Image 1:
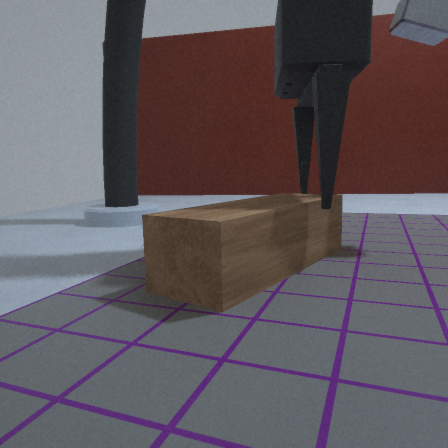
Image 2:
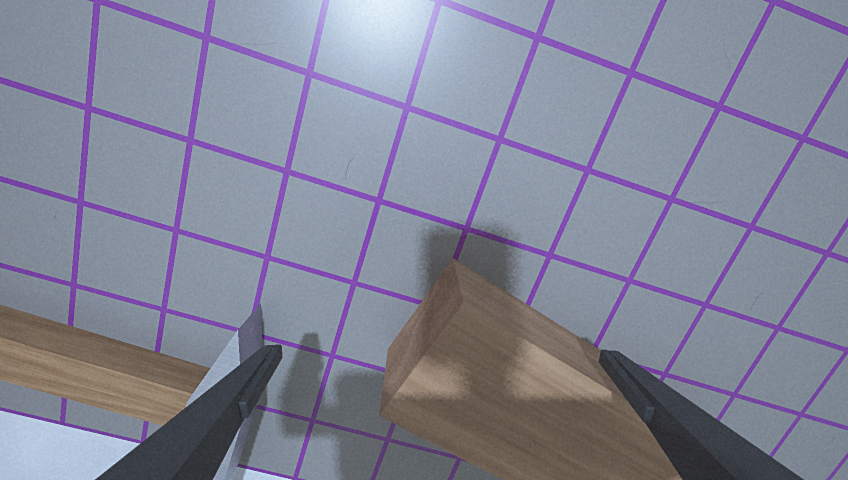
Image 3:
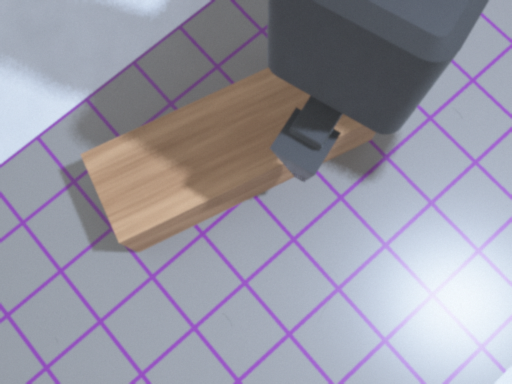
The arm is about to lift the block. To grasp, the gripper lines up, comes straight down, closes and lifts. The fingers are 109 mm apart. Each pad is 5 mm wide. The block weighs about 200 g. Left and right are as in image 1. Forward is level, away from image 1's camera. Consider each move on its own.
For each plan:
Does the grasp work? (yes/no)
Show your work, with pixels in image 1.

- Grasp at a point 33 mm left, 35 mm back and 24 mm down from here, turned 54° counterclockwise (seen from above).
Open fingertips: (218, 233) and (351, 250)
Their height above the table: 13 mm
Way in: clear.
The fingers overlap it by 29 mm from their tips.
Width at the pads: 51 mm
Once gripped, the pads press on it about 5° from head-on.
Weight: about 200 g
Center of mass: (261, 235), 22 mm horizontally from the middle of where it's gripped
The pads can hold that.
Answer: yes

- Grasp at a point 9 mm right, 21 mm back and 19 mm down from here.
Open fingertips: (349, 243) and (319, 217)
Their height above the table: 19 mm
Way in: clear.
The fingers overlap it by 23 mm from their tips.
They meet a corner or a slope.
That's too steep for friction to hold.
Answer: no

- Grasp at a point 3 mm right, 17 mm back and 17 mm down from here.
Open fingertips: (336, 238) and (311, 214)
Their height above the table: 21 mm
Way in: clear.
The fingers overlap it by 21 mm from their tips.
They meet a corner or a slope.
That's too steep for friction to hold.
Answer: no

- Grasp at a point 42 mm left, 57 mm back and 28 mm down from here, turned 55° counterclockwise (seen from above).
Open fingertips: (205, 244) and (350, 266)
Their height above the table: 9 mm
Way in: clear.
The fingers overlap it by 33 mm from their tips.
Width at the pads: 51 mm
Once gripped, the pads press on it head-on.
Weight: about 200 g
Center of mass: (261, 235), 2 mm horizontally from the middle of where it's gripped
The pads can hold that.
Answer: yes

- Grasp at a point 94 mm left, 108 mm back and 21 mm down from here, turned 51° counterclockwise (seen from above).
Open fingertips: (119, 251) and (261, 287)
Their height above the table: 17 mm
Way in: clear.
The fingers overlap it by 26 mm from their tips.
Width at the pads: 51 mm
Once gripped, the pads press on it head-on.
Weight: about 200 g
Center of mass: (261, 235), 75 mm horizontally from the middle of where it's gripped
The pads can hold that.
Answer: yes
